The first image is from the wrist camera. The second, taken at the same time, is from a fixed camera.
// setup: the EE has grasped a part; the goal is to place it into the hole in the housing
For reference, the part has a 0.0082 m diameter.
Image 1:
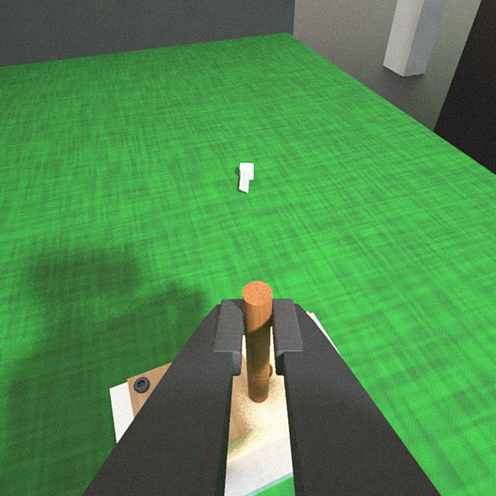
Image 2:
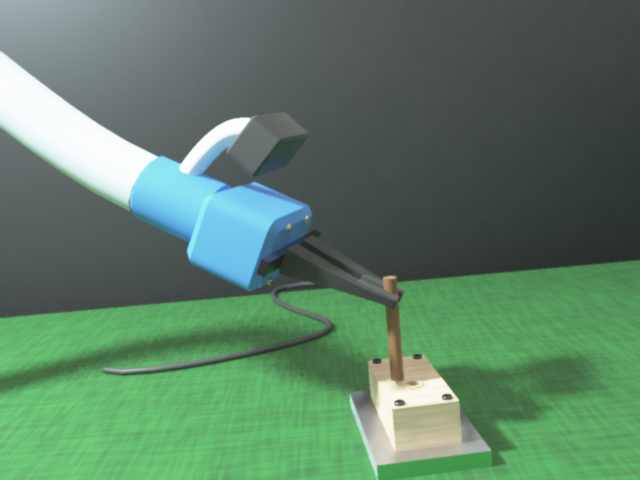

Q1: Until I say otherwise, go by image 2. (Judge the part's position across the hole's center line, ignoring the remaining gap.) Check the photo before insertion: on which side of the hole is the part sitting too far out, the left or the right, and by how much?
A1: The left, 10 mm
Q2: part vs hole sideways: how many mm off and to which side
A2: 10 mm, left
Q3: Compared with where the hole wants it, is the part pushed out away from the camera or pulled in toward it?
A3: Pushed out
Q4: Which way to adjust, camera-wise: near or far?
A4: Near.
